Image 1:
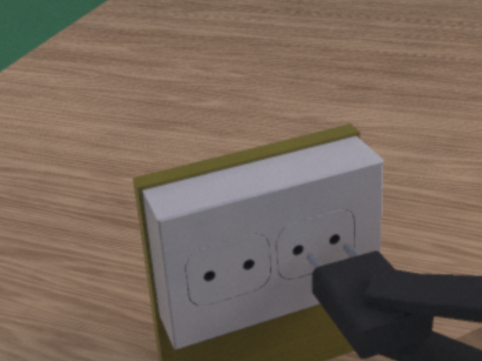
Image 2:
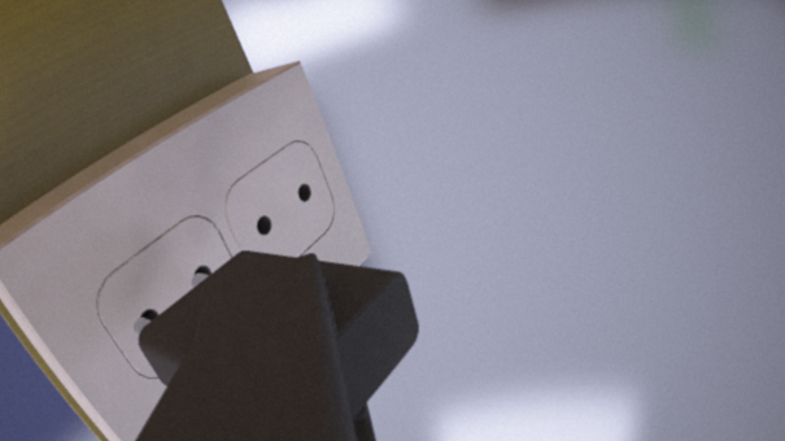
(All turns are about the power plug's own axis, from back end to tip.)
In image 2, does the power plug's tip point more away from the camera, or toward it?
Away
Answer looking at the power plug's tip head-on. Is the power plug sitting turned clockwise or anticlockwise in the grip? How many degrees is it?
0 degrees
